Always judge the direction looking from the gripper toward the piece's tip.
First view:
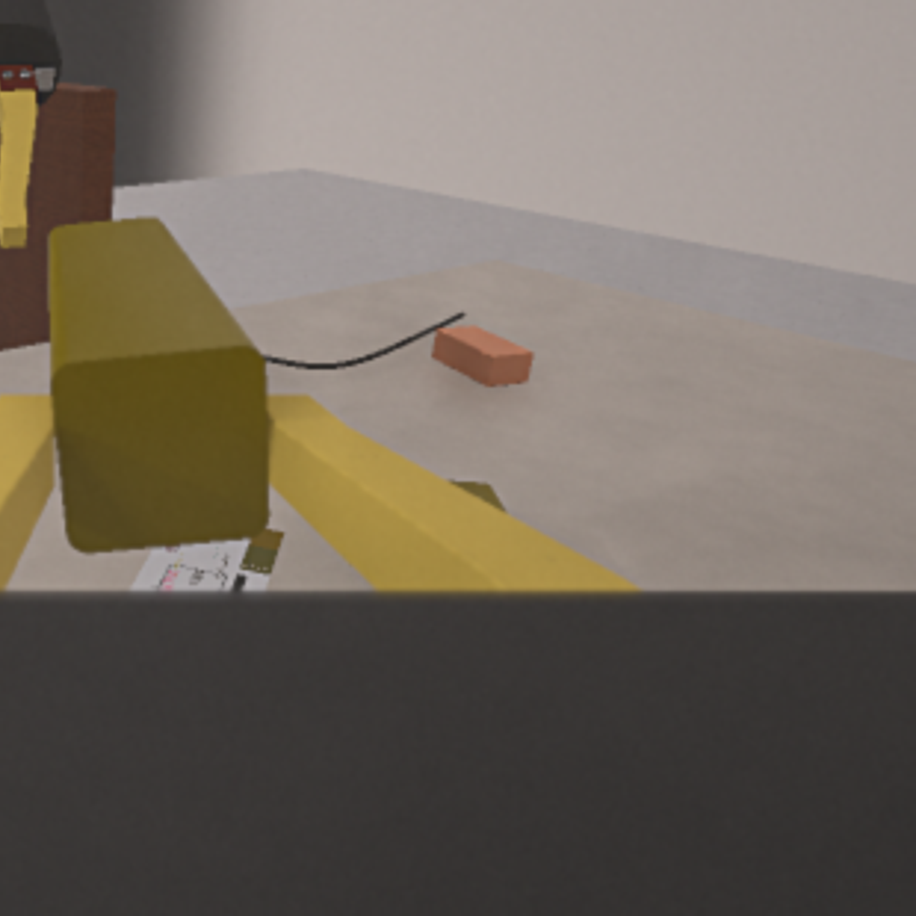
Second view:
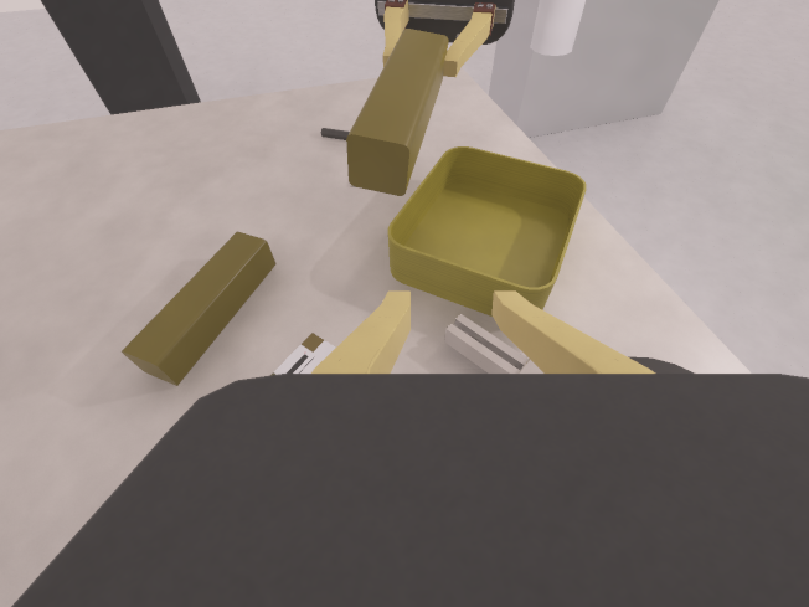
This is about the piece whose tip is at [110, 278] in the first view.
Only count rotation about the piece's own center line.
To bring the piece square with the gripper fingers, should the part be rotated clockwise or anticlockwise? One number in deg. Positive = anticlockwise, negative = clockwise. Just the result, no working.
-6
